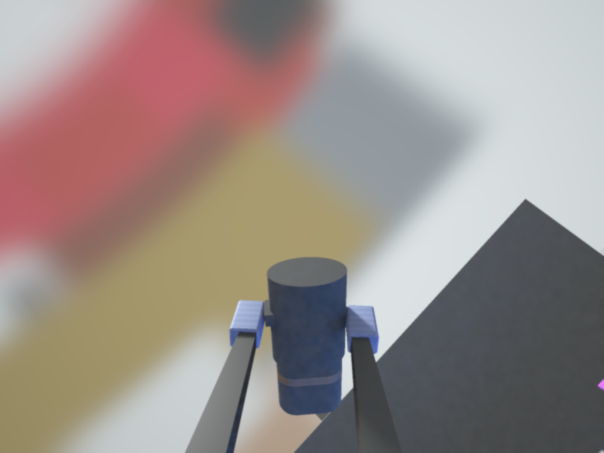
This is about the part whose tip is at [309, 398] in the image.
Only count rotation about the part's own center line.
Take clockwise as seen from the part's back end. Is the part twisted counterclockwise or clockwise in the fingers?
Counterclockwise
